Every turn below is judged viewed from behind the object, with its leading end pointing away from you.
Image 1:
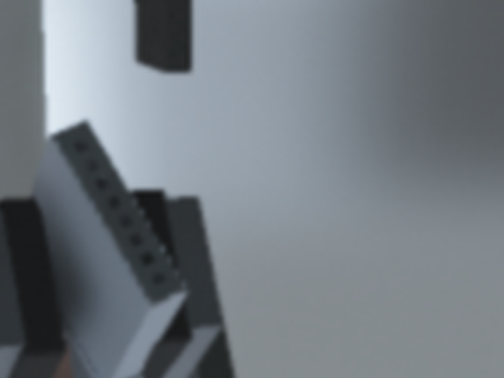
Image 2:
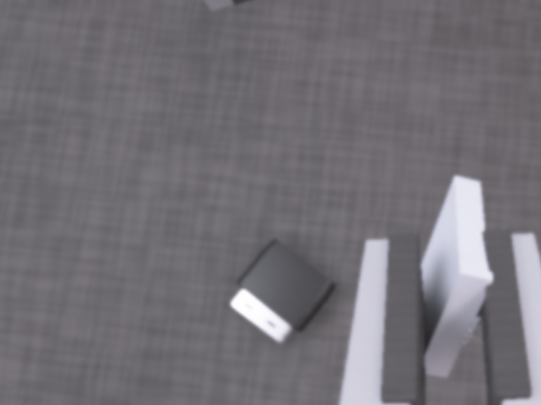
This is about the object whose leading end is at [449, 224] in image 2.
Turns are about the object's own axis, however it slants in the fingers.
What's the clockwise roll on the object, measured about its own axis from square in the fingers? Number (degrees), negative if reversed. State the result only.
19
